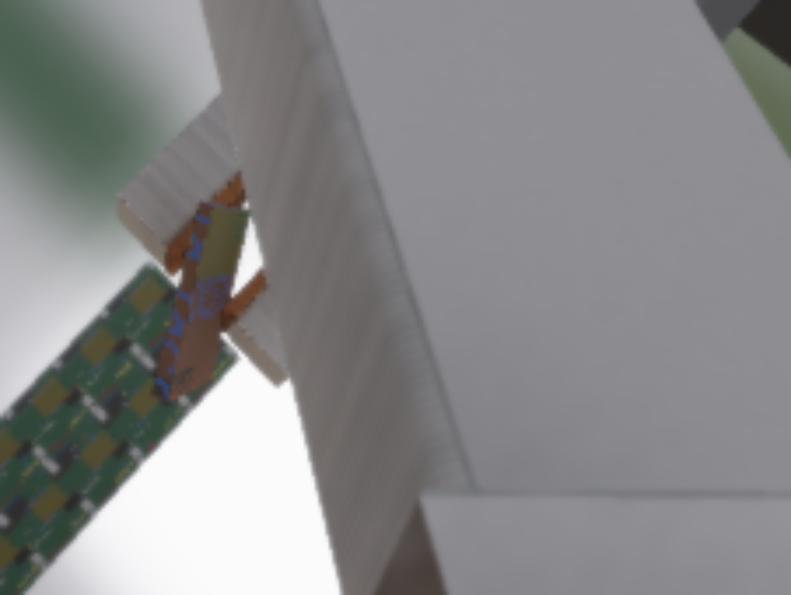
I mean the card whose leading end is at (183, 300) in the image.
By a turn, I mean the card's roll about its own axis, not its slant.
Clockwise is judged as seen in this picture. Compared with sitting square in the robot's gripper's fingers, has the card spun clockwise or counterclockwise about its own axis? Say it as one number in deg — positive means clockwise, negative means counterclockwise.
-27.8

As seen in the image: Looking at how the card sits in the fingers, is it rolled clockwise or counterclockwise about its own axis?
Counterclockwise

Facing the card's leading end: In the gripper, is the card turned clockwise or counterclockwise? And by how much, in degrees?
Counterclockwise, 27.8°

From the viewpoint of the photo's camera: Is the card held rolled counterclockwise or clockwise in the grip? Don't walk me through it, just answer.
Counterclockwise
